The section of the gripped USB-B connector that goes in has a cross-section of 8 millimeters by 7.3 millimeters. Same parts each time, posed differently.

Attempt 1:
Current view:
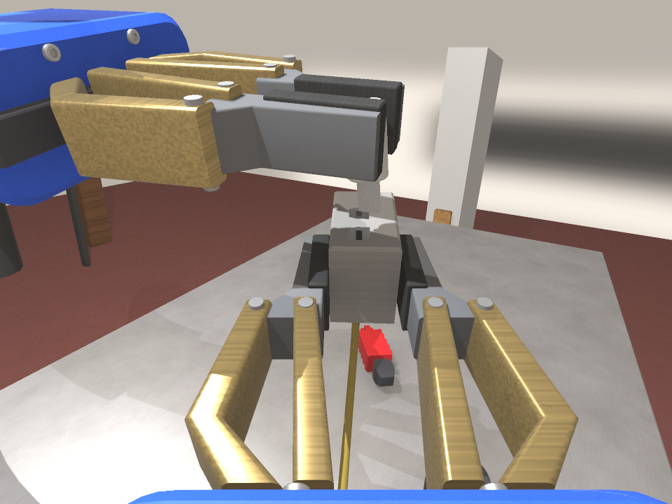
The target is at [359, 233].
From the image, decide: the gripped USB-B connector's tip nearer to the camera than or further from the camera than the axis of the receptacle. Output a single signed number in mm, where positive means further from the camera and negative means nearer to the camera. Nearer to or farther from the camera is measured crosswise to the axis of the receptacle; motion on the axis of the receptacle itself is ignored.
-1
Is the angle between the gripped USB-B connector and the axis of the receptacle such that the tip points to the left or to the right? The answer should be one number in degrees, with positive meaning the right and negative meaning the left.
6
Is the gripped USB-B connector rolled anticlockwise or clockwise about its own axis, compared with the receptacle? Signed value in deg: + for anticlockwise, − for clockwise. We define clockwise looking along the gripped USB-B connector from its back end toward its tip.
-1
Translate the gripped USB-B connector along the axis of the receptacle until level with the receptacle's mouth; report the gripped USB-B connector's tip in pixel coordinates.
[368, 234]
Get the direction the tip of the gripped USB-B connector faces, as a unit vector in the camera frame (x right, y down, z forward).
[0.10, 0.80, 0.59]

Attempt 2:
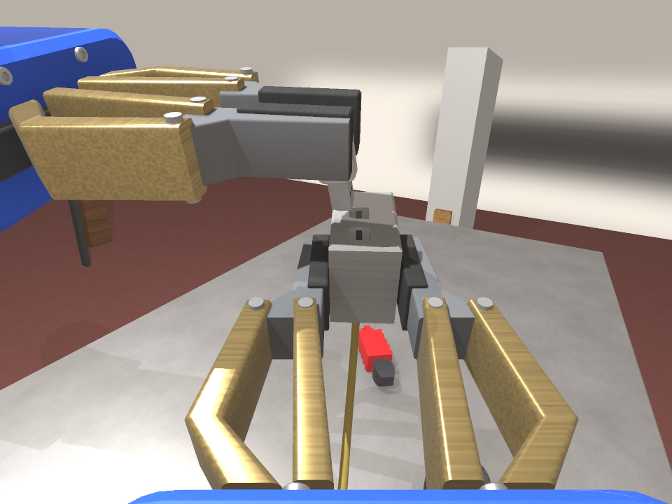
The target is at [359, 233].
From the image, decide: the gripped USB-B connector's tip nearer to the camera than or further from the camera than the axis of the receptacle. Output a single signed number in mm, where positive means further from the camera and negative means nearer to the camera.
8
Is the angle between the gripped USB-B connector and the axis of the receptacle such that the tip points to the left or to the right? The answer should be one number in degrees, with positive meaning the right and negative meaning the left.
8
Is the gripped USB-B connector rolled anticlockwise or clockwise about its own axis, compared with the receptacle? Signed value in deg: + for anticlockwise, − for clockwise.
-8
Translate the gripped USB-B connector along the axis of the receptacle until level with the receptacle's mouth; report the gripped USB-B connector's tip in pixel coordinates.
[343, 220]
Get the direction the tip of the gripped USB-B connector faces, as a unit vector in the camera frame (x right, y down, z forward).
[0.15, 0.78, 0.61]

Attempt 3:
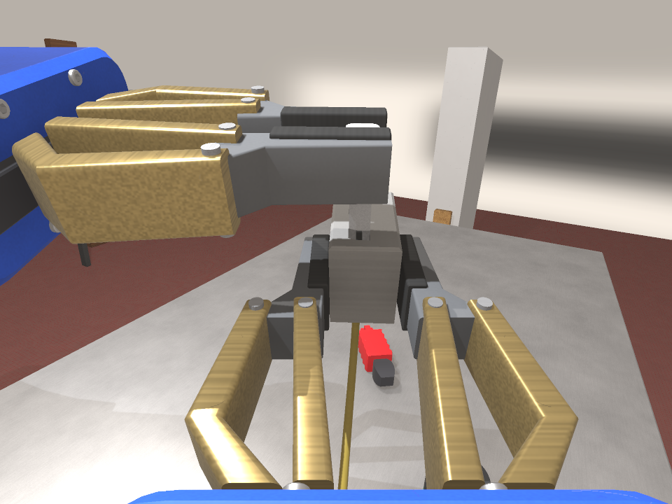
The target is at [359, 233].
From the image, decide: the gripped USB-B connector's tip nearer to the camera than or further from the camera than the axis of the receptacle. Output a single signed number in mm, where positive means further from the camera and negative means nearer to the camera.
0
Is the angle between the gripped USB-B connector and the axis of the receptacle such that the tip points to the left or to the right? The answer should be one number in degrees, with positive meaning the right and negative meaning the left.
0
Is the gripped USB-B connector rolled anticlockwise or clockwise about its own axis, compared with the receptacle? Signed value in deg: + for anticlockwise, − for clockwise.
0
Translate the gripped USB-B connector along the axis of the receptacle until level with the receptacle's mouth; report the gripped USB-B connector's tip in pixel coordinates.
[359, 233]
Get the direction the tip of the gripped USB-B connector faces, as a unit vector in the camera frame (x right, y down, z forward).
[0.00, 0.81, 0.59]

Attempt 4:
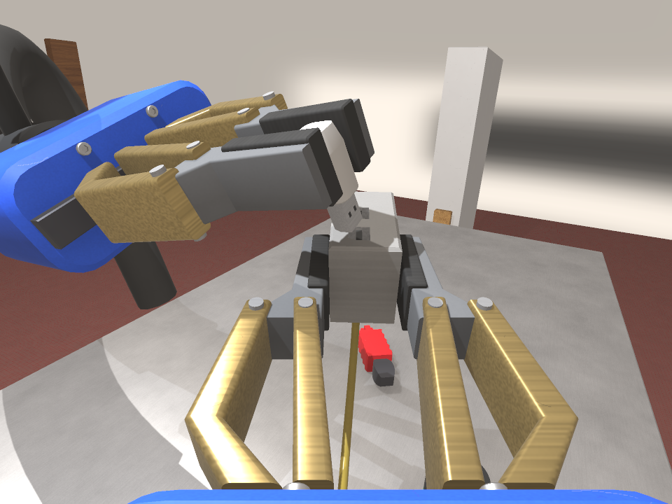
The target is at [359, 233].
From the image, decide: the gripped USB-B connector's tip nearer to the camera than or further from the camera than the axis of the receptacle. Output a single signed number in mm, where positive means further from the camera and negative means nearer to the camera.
-6
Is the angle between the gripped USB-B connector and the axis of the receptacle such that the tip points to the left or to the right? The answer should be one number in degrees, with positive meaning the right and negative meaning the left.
18
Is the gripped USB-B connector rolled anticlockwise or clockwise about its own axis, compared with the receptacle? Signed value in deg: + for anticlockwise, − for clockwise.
-27
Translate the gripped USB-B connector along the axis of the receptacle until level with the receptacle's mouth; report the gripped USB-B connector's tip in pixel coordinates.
[347, 243]
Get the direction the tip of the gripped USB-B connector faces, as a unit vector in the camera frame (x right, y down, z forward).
[0.31, 0.77, 0.55]

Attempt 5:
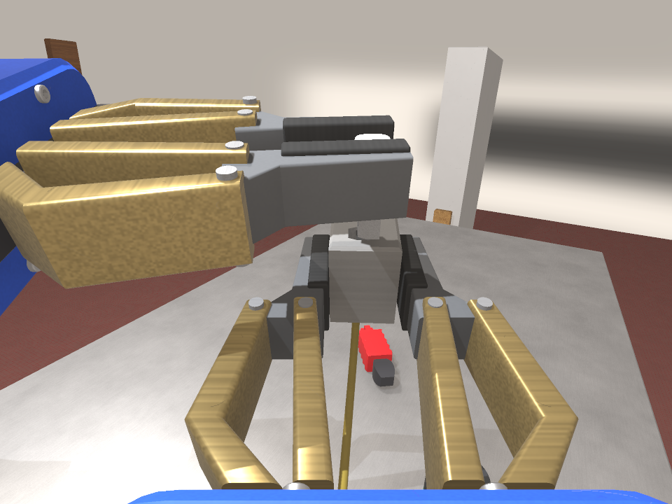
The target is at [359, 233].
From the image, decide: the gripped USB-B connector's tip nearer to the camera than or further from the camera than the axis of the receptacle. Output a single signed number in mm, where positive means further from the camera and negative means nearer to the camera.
-3
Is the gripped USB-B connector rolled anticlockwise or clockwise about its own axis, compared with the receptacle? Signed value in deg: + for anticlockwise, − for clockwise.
2
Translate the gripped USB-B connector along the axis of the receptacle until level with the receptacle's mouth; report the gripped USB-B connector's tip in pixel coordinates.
[367, 238]
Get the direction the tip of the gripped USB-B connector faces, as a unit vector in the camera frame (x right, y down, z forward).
[0.01, 0.72, 0.70]

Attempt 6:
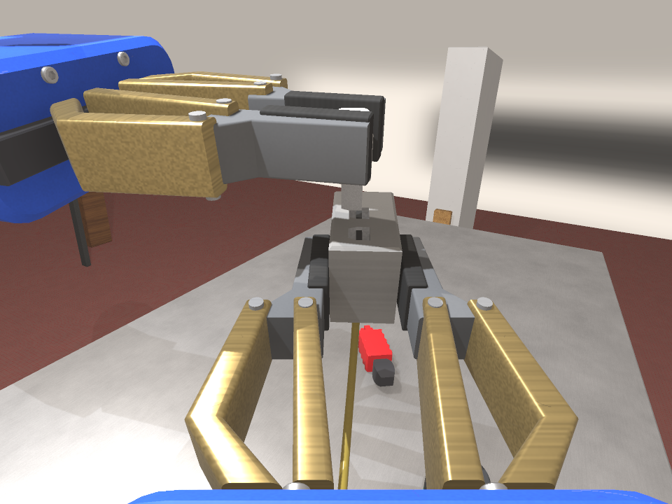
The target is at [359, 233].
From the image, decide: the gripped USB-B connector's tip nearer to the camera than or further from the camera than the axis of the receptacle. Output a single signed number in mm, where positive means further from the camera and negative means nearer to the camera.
10
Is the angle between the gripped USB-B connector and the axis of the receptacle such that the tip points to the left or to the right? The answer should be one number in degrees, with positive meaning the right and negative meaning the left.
0
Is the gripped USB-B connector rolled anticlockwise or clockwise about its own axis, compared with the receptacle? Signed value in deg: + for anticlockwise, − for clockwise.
2
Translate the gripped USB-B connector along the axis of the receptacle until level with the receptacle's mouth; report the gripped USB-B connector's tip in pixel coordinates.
[351, 218]
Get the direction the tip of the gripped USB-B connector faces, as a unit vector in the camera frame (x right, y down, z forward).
[0.01, 0.75, 0.66]

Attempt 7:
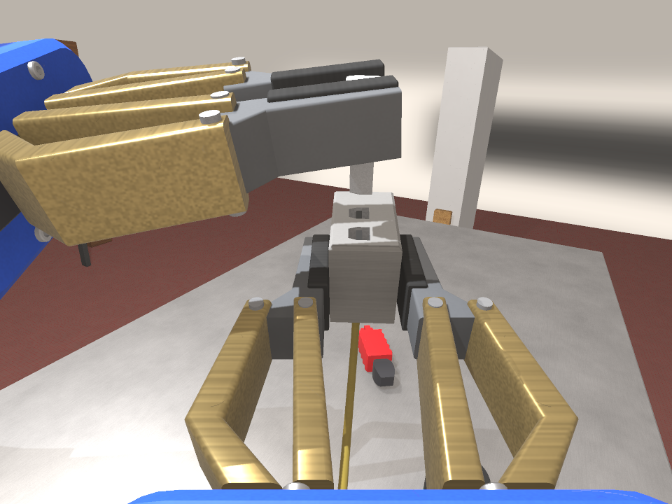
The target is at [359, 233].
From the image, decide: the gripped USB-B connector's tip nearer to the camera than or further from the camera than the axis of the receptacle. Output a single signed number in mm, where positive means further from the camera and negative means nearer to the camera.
0
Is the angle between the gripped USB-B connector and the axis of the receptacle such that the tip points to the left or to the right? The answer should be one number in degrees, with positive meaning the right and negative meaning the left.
0
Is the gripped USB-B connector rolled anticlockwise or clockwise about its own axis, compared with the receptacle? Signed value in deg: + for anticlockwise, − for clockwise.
0
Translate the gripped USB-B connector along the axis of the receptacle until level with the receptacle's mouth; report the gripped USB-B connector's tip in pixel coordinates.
[359, 233]
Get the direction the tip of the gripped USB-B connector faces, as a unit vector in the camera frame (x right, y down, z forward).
[0.00, 0.81, 0.58]

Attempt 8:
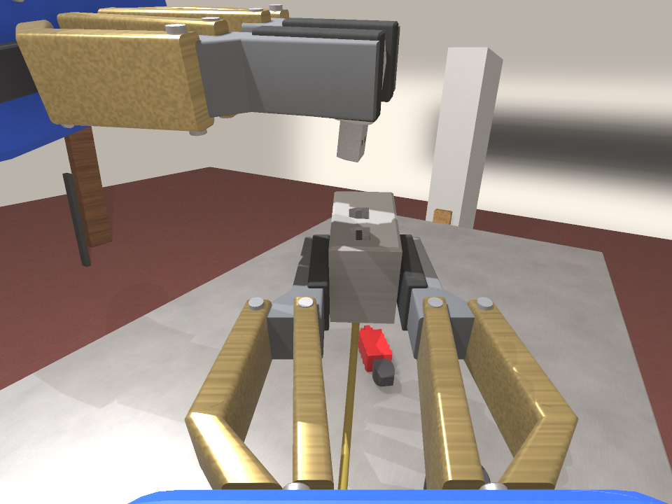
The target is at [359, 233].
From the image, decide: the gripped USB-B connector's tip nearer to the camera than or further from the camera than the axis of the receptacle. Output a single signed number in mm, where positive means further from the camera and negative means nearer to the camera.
1
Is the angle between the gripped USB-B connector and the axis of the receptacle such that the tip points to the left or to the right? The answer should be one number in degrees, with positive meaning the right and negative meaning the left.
-6
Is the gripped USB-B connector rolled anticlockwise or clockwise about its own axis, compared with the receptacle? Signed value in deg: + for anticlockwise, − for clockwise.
-14
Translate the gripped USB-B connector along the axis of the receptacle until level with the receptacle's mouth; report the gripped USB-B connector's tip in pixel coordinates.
[348, 231]
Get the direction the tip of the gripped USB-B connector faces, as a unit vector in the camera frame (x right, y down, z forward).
[-0.10, 0.83, 0.55]
